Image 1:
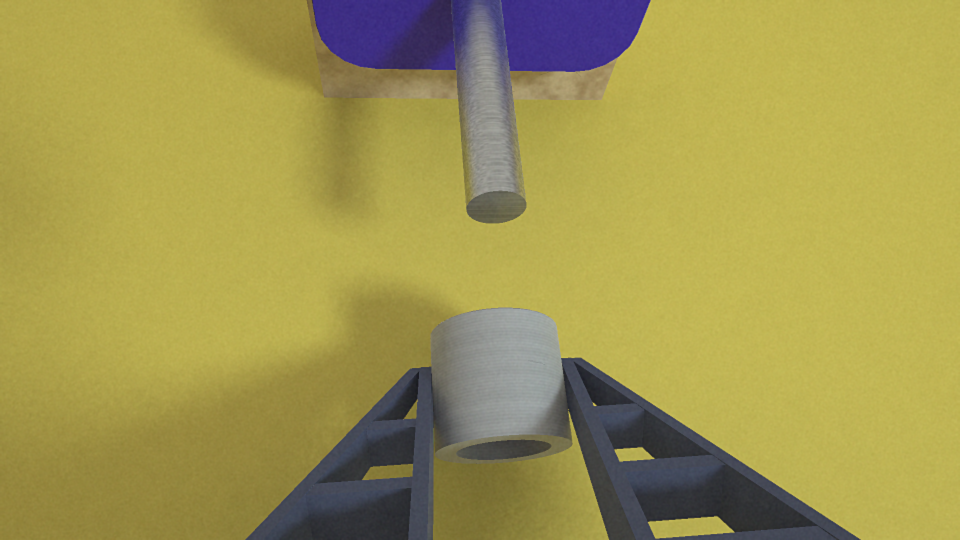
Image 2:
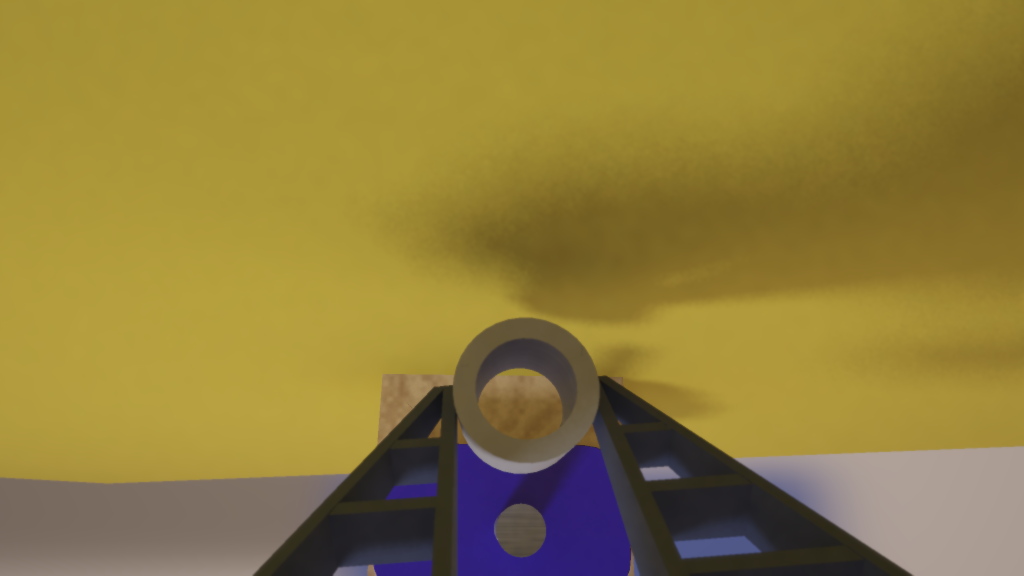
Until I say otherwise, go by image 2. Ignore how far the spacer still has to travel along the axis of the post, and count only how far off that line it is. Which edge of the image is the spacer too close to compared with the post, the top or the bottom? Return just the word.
top
